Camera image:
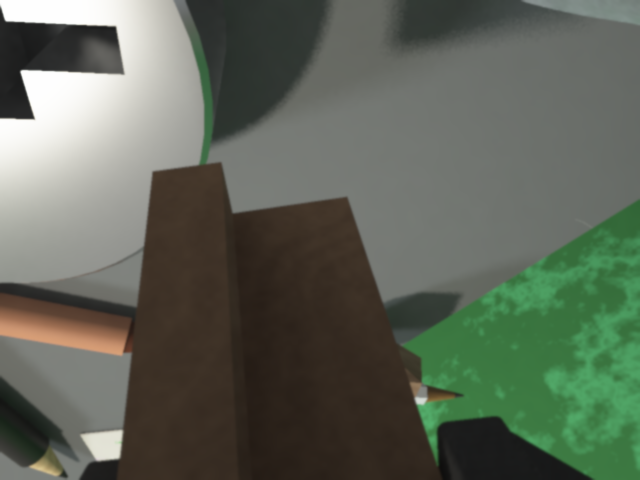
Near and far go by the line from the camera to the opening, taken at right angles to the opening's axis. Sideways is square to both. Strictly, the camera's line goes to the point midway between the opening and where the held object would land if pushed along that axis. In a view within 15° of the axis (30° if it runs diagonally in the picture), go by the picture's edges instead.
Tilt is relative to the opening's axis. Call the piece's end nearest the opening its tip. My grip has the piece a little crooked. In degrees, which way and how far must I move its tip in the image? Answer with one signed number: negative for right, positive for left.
-6.5°
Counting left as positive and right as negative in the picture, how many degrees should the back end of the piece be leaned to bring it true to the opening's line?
6.5°
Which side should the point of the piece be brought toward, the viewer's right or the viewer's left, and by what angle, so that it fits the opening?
The viewer's right, 6.5°
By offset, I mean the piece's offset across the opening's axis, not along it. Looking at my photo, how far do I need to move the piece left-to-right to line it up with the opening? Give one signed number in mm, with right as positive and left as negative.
-42.2 mm
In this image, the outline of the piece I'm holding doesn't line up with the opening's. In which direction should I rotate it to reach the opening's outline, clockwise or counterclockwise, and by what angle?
Clockwise, 7.4°.
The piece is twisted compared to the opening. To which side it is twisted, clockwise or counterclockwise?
Counterclockwise
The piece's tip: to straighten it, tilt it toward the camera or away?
Away, by 1.7°.
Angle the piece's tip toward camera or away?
away
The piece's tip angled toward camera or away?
toward
